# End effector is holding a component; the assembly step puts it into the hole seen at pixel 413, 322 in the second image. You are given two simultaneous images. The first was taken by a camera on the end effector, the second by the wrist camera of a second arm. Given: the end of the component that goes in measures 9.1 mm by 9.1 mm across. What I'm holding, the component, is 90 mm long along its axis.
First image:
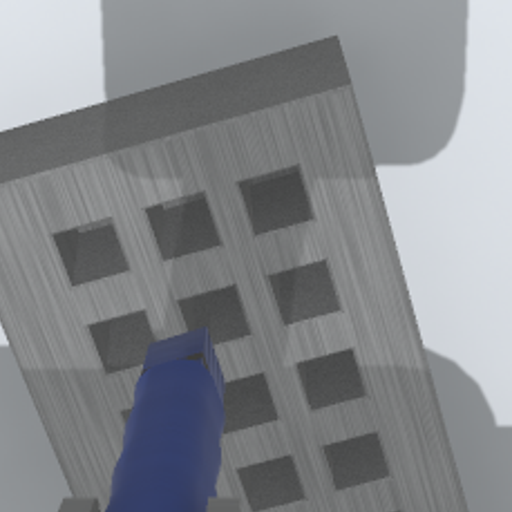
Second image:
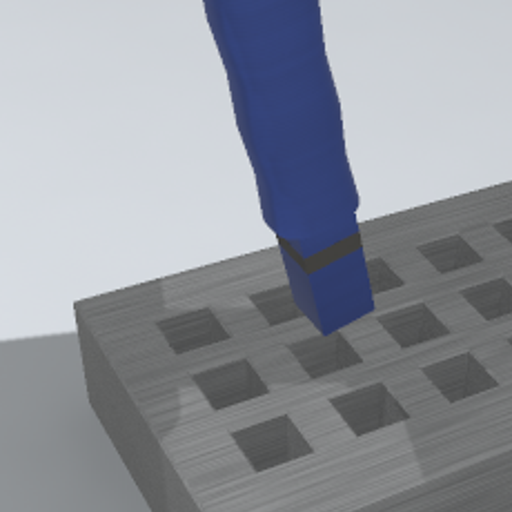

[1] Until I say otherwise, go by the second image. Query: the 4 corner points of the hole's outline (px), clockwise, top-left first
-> (375,314), (422,300), (451,330), (403,346)
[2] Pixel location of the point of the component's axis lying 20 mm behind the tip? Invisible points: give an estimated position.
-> (310,205)
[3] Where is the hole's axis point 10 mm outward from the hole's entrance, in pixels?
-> (417,274)
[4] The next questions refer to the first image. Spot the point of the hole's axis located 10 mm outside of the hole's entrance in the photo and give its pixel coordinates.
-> (246,439)
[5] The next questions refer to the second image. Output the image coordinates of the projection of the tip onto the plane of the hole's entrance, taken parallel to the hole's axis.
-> (333,368)
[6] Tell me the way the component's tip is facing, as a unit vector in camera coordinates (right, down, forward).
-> [0.13, 0.64, 0.75]
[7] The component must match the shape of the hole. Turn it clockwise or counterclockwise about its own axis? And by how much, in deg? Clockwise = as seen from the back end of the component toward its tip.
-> 1.7° clockwise
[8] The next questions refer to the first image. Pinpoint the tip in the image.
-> (187,361)
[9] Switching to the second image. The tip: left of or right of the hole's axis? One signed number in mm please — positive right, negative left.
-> -13
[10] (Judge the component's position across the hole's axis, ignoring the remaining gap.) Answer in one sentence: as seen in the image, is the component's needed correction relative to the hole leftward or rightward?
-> Its needed correction is rightward.
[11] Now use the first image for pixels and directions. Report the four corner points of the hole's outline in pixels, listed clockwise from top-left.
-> (208,389), (263,374), (279,421), (224,435)
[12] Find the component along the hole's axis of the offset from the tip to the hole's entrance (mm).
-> 12
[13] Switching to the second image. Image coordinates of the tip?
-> (335,308)
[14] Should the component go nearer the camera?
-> No
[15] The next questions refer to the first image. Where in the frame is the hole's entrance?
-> (243,405)
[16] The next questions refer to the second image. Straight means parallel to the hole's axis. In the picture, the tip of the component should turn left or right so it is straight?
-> left
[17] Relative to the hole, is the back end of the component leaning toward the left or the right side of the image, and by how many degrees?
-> Toward the left side, 10.7 degrees
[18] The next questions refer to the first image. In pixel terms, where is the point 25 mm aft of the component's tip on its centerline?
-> (177,419)
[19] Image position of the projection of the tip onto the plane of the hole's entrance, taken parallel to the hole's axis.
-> (186,322)
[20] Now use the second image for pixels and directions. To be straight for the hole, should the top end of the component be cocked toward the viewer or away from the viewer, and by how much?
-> Away from the viewer, 6.5°
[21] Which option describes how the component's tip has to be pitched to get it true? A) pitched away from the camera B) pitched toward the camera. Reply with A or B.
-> B
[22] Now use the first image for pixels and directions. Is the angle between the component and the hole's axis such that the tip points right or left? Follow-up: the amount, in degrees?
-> 2.9° right
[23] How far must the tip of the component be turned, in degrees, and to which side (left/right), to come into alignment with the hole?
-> 2.9 degrees, left
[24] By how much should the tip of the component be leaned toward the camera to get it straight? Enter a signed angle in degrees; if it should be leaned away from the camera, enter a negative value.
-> 12.2°
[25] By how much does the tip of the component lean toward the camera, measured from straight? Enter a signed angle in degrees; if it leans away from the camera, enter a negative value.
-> -12.2°
